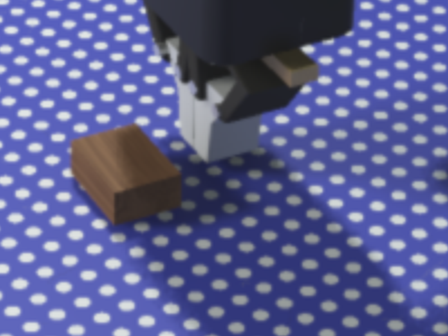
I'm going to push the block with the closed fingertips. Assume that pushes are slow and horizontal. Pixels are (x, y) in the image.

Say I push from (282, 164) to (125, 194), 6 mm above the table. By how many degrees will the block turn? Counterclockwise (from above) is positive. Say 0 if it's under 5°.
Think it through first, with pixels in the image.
In the image, it goes mostly left.
The center of mass is at (125, 173).
The push's line passes below the center of mass.
Pushing left, below the center of mass, turns it clockwise.
Answer: -37
